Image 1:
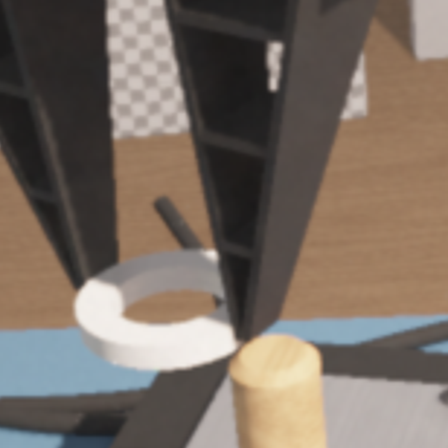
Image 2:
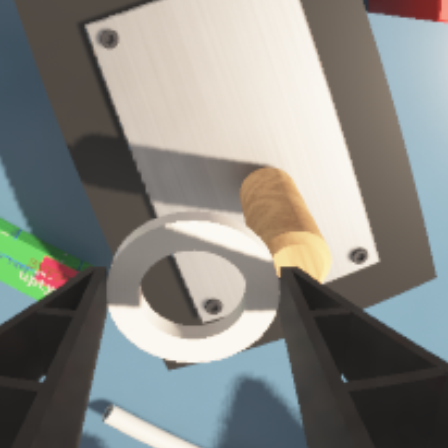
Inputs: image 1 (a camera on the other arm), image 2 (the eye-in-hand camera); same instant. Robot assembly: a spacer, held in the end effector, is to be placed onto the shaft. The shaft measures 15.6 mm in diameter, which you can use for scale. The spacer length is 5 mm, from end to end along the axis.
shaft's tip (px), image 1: (273, 353)
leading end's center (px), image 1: (173, 319)
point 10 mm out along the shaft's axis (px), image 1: (268, 304)
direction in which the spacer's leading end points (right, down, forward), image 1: [0.01, 0.89, 0.46]
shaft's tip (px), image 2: (295, 269)
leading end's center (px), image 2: (193, 284)
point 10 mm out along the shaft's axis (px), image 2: (305, 294)
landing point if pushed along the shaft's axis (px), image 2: (193, 279)
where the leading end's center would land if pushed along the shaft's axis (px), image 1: (174, 328)
